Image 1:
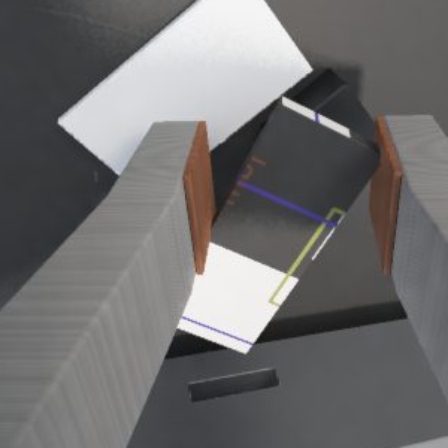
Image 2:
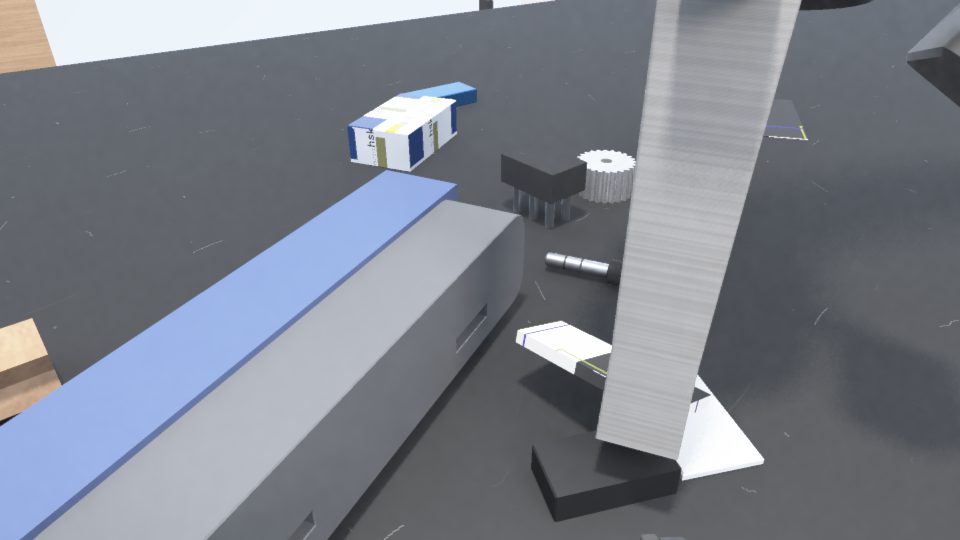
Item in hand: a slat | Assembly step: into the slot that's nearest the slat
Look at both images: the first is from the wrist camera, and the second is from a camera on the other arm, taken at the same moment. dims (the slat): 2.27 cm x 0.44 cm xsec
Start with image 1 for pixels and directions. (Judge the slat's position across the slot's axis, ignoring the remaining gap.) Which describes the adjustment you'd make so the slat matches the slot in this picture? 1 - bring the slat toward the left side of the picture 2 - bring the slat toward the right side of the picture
2

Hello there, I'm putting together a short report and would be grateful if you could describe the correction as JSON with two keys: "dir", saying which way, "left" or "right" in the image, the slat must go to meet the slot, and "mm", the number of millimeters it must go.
{"dir": "right", "mm": 8.3}

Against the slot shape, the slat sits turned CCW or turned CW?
CW

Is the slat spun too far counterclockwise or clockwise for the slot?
Clockwise

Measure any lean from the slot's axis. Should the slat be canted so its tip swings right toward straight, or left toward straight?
Right

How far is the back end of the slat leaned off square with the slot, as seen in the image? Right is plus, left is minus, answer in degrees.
23°

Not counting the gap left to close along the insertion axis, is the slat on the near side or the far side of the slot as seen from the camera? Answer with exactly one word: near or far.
near

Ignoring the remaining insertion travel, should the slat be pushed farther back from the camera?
Yes.

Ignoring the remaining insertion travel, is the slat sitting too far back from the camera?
No.
